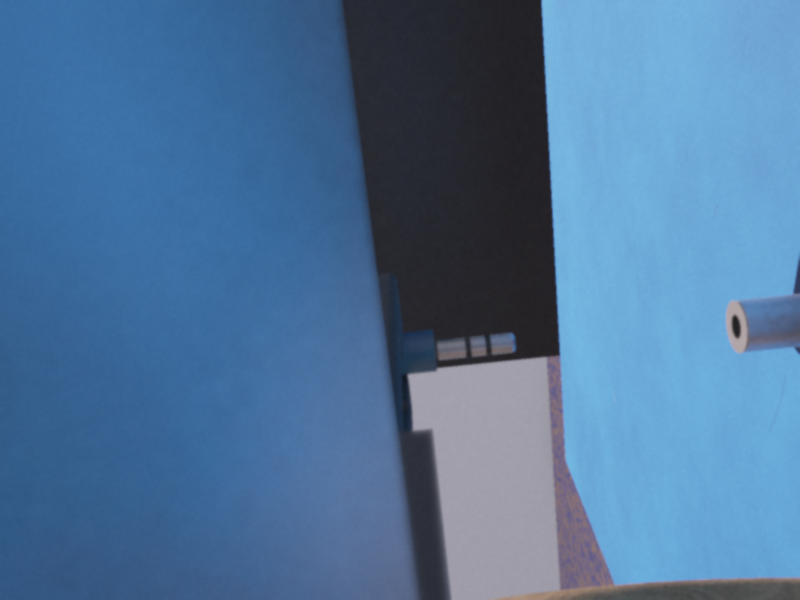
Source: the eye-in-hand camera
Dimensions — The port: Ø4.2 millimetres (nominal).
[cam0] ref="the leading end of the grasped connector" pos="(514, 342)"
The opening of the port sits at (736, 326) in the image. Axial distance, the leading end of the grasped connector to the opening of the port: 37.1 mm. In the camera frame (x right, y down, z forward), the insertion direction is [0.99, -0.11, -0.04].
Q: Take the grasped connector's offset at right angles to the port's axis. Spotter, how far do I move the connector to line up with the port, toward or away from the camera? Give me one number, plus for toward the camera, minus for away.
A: +2.9 mm
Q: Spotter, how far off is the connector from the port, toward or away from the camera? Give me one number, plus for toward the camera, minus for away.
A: -2.9 mm
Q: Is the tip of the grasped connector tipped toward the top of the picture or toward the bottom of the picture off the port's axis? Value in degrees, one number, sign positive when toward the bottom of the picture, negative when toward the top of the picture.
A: 0
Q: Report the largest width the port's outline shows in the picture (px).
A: 25 px
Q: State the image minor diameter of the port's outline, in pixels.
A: 9 px
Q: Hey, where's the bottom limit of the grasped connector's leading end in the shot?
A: (515, 349)
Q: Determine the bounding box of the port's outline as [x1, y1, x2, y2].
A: [731, 314, 741, 338]
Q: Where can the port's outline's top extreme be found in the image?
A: (734, 314)
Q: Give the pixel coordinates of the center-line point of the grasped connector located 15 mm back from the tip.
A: (429, 351)
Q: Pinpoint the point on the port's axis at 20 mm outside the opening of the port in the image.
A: (617, 338)
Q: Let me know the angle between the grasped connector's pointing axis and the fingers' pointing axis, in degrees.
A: 90 deg
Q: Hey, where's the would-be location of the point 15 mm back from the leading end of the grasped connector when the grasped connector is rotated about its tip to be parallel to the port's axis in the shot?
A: (429, 351)
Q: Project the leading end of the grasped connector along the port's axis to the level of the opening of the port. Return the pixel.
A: (729, 320)
